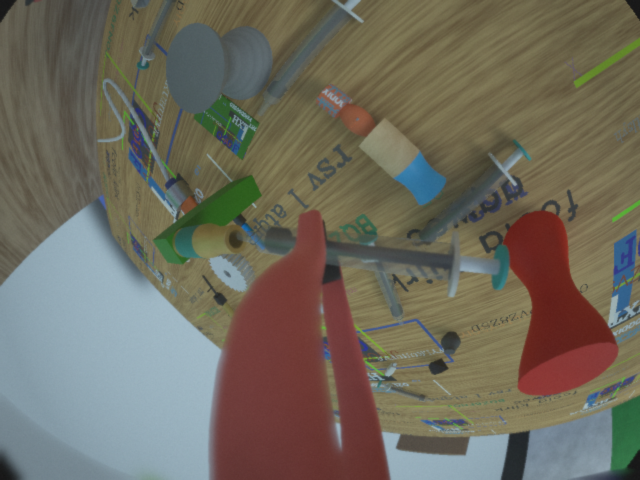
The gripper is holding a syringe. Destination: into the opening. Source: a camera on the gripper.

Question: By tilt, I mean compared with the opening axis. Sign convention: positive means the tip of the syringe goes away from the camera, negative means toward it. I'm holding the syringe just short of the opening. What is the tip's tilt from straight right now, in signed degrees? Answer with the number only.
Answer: -6
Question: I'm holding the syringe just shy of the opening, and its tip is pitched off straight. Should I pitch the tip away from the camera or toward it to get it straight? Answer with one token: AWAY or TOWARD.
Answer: AWAY
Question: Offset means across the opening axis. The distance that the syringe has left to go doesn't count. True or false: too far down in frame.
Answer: False
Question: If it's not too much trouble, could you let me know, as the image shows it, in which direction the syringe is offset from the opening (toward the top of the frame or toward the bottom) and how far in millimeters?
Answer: Toward the top of the frame, 1.6 mm
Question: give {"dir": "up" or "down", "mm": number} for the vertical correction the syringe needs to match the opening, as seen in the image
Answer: {"dir": "down", "mm": 1.6}
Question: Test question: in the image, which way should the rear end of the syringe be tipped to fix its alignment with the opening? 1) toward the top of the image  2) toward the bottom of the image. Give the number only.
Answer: 1
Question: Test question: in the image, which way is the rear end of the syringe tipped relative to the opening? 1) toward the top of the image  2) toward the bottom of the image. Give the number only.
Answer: 2
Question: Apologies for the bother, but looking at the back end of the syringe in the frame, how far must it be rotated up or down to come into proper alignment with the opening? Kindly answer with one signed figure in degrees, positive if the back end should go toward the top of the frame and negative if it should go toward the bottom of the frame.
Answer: +9°
